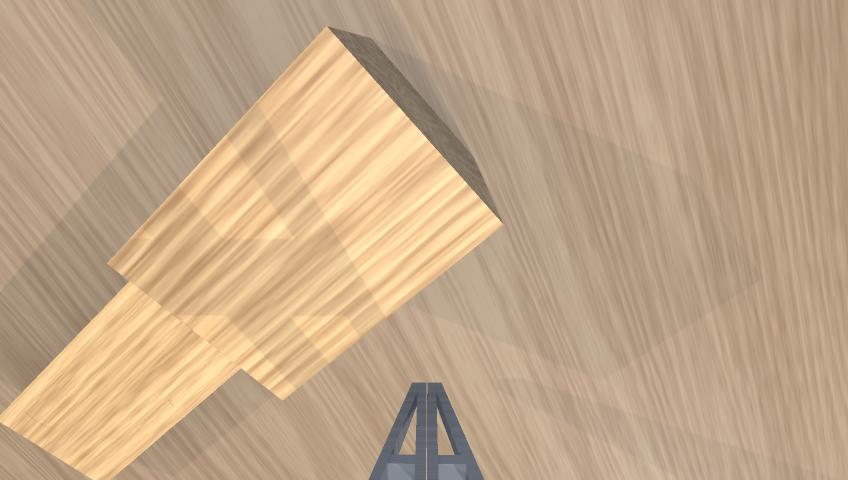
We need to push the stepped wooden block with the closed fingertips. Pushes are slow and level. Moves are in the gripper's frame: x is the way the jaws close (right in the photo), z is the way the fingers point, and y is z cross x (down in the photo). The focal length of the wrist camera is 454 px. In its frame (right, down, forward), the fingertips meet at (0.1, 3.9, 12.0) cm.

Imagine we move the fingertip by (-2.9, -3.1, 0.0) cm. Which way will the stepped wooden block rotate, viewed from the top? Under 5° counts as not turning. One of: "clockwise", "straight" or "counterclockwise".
straight

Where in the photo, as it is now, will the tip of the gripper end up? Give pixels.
(305, 282)
